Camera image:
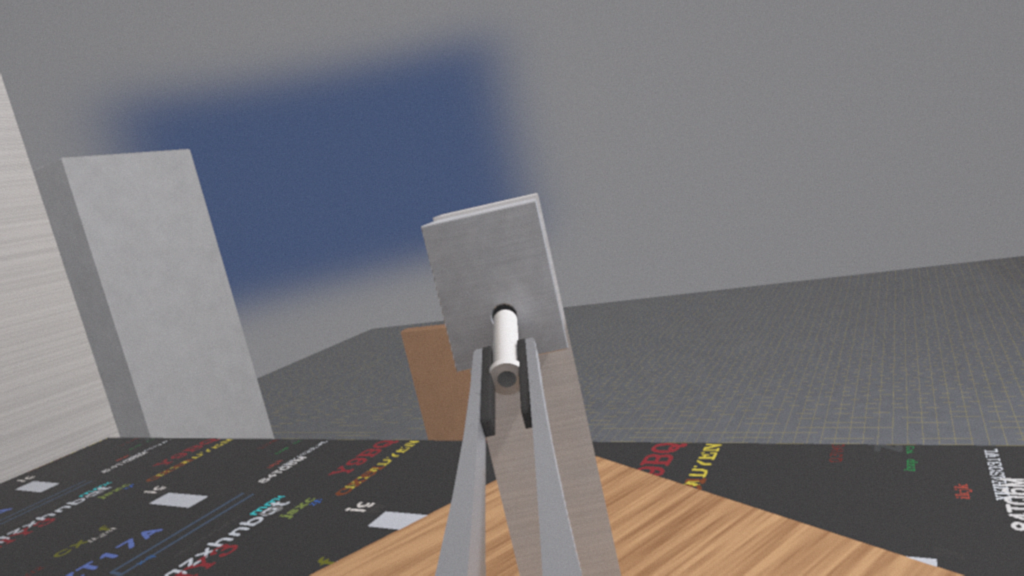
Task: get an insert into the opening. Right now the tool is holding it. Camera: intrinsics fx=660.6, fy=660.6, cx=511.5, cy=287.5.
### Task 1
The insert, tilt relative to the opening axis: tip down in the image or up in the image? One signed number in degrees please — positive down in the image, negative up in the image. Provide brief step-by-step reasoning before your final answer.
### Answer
Tip at x=505, y=320
20 mm back along its center line: x=506, y=358
If it were straight, that would be at x=502, y=337
The difference has a component of 21.0 px down in the image
At about 4.1 px/mm, that's 21.0 / 4.1 = 5.1 mm
Its back end leans asin(5.1 / 20) = 15° that way, so its tip points up in the image
So: -15
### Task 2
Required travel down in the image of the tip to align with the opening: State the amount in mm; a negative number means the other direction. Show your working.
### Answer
Tip at x=505, y=320, opening at x=504, y=316
Gap along the axis ≈ 2.0 mm
Pushed straight in, it lands at x=505, y=319
Its miss has a component of 2.8 px down in the image
Scale that way ≈ 3.64 px/mm
Offset = 2.8 / 3.64 = 0.8 mm
So: -0.8
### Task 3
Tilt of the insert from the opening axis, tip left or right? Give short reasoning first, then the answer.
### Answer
Tip at x=505, y=320
20 mm back along its center line: x=506, y=358
If it were straight, that would be at x=502, y=337
The difference has a component of 4.1 px right
At about 4.2 px/mm, that's 4.1 / 4.2 = 1.0 mm
Its back end leans asin(1.0 / 20) = 3° that way, so its tip points left
So: Left
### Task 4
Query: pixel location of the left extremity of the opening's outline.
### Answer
x=491, y=316
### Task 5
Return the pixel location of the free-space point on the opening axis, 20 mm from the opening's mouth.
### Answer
x=500, y=332
